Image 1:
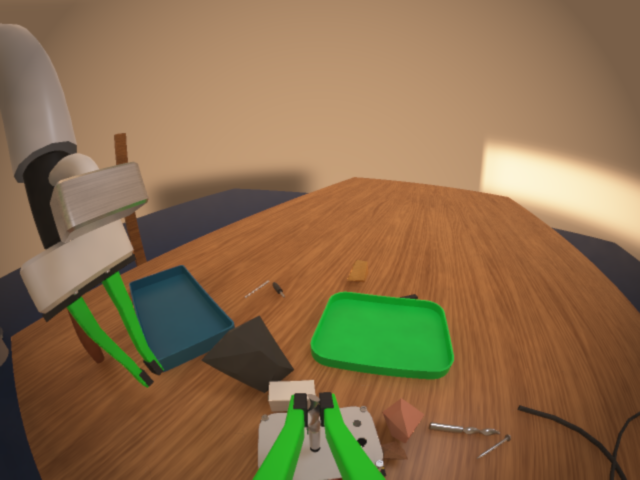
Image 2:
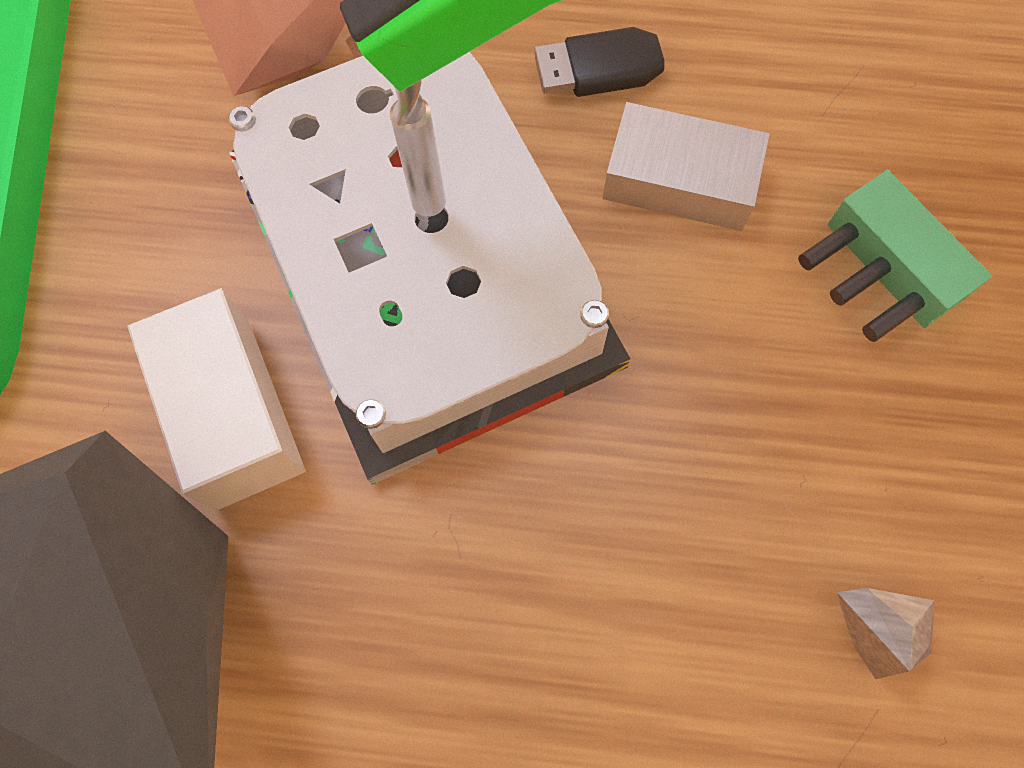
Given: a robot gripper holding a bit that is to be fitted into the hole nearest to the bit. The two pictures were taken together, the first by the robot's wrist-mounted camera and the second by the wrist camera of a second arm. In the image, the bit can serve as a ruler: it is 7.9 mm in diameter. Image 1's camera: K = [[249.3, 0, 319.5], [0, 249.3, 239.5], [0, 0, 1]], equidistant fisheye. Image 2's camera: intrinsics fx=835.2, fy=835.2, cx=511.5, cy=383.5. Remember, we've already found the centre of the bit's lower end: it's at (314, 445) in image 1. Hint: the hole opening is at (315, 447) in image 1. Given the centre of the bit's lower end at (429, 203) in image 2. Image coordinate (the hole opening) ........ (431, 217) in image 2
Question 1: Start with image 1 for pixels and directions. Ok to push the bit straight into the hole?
Yes. It's lined up and straight, so guide it straight in.
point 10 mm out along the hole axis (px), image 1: (314, 443)
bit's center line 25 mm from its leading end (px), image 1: (314, 433)
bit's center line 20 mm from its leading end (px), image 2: (418, 151)
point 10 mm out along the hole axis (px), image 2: (426, 195)
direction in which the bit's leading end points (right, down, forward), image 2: [0.02, 0.32, 0.95]
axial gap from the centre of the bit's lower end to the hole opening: 6.6 mm
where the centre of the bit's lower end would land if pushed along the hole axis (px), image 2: (432, 217)
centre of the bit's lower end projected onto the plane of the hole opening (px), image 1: (315, 448)
